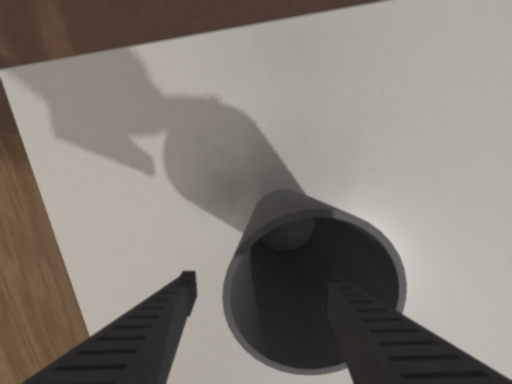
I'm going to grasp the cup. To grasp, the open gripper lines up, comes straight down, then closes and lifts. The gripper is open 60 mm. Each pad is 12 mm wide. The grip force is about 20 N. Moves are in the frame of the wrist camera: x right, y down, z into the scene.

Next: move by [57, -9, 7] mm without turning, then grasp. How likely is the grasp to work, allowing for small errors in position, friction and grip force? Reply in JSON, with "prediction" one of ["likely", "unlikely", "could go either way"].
{"prediction": "likely"}

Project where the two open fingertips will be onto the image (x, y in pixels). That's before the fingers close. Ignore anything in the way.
[307, 260] and [419, 257]

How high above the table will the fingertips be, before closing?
90 mm
